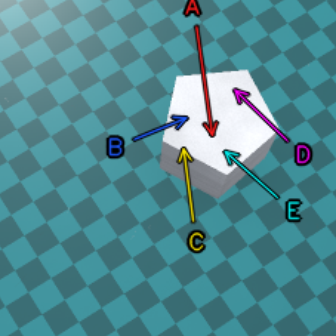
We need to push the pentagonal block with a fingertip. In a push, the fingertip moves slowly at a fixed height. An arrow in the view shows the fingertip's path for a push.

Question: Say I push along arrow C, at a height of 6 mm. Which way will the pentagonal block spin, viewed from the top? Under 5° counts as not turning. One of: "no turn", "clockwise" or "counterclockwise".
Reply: clockwise
